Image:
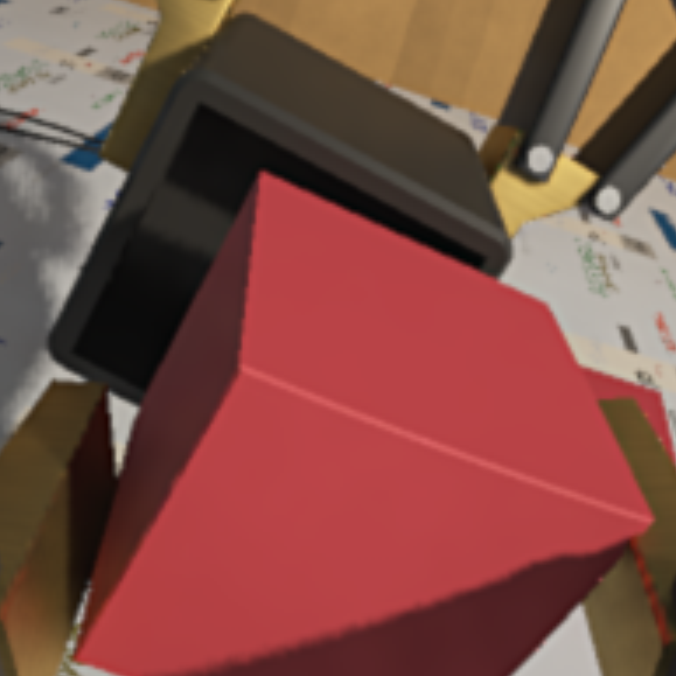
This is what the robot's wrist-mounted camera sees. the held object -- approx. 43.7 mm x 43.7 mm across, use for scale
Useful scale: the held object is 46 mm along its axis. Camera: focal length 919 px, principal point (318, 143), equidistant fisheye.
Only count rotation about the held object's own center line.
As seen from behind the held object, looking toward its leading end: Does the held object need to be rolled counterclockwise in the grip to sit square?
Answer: yes
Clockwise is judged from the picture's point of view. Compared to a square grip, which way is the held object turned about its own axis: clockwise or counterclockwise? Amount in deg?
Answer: 26° clockwise
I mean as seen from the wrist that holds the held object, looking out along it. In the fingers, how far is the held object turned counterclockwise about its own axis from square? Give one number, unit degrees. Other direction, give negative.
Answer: -26
